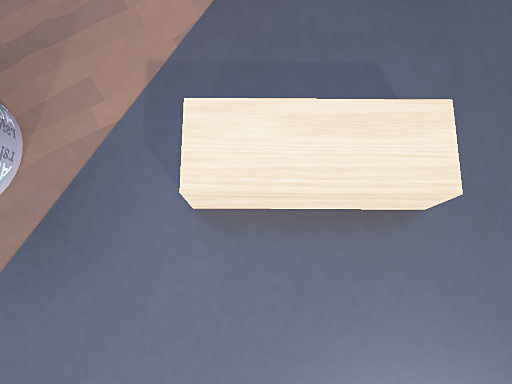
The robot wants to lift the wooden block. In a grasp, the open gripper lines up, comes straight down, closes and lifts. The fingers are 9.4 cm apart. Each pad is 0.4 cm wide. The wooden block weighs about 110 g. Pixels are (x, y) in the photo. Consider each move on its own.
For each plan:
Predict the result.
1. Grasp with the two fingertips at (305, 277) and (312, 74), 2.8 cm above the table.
It's held firmly, and lifts cleanly.
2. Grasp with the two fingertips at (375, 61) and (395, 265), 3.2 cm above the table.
It's held firmly, and lifts cleanly.
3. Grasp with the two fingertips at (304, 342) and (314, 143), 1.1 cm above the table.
A finger hits the wooden block on the way in.
